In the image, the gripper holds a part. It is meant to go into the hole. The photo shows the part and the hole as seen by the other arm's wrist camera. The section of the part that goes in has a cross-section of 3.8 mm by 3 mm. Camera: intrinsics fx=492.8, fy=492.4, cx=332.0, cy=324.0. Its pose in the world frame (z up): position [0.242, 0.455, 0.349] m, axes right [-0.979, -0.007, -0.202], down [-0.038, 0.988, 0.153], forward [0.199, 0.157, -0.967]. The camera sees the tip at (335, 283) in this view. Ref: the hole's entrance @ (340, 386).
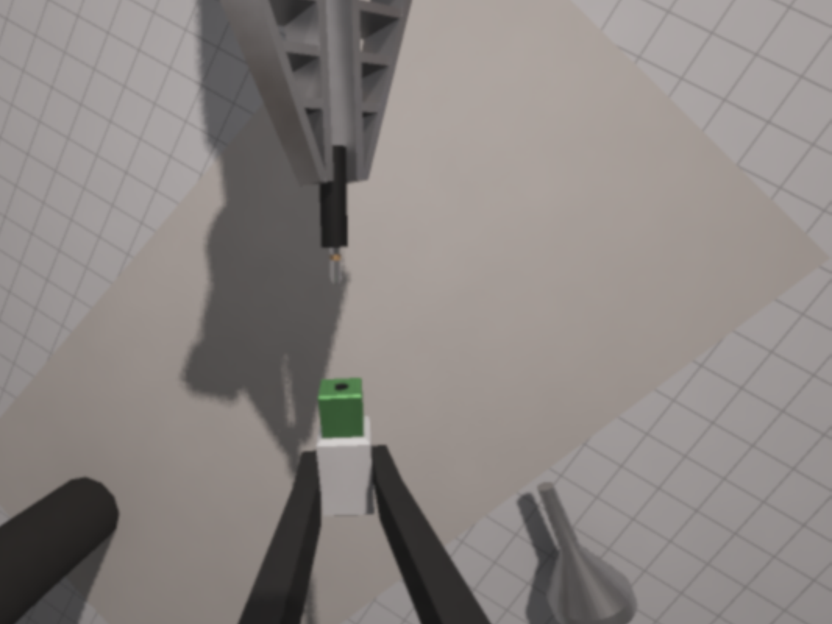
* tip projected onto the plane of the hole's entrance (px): (340, 346)

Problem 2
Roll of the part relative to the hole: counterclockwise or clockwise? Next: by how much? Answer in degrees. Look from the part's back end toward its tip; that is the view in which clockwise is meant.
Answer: Can't tell exactly from this view: probably between 22 degrees clockwise and 38 degrees counterclockwise. I'd look again from closer, or from another side.
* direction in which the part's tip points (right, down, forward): [0.03, 0.98, 0.22]
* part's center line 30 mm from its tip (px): (333, 187)

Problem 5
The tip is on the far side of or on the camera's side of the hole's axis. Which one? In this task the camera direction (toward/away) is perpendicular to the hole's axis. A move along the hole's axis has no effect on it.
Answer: far side

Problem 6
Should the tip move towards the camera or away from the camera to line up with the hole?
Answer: towards

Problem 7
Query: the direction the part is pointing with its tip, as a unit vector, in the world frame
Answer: [-0.02, 1.00, -0.07]
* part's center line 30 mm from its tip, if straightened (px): (328, 188)

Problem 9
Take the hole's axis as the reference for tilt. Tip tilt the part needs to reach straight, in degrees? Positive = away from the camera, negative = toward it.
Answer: +6°

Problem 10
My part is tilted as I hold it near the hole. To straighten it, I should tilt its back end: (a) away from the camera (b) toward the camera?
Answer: b

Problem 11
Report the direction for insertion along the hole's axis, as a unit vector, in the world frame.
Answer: [-0.05, 0.98, -0.18]

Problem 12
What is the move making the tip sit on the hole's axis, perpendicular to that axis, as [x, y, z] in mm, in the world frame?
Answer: [-5.6, 5.1, 29.7]
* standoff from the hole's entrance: 21.8 mm
